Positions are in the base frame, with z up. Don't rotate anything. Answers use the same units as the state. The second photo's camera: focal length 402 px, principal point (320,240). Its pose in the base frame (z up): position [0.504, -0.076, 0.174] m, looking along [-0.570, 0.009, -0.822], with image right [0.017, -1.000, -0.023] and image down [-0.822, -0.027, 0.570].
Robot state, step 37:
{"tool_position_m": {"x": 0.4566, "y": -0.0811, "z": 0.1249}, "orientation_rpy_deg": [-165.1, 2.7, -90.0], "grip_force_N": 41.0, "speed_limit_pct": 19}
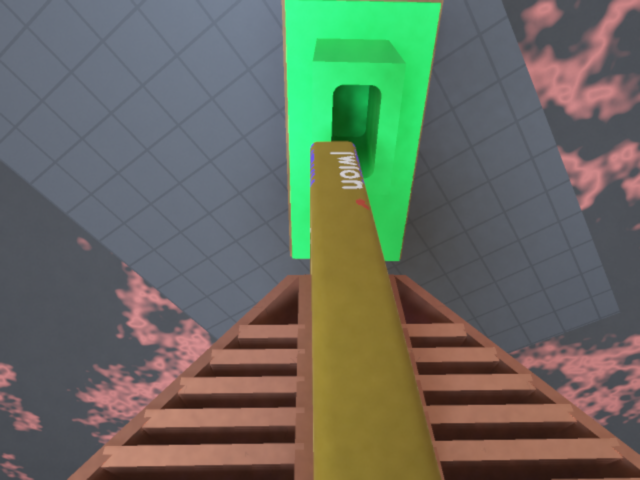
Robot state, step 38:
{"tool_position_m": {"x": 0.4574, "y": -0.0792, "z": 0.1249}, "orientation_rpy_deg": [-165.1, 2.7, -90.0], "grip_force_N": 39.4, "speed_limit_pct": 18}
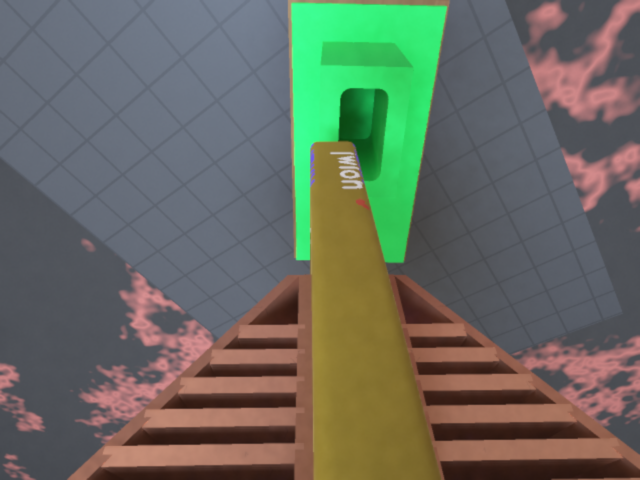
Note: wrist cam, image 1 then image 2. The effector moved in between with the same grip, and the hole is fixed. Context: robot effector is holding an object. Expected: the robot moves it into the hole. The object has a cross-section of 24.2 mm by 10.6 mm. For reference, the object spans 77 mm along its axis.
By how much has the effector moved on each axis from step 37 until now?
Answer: {"x": 0.0008, "y": 0.0019, "z": 0.0000}
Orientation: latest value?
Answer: [-165.1, 2.7, -90.0]
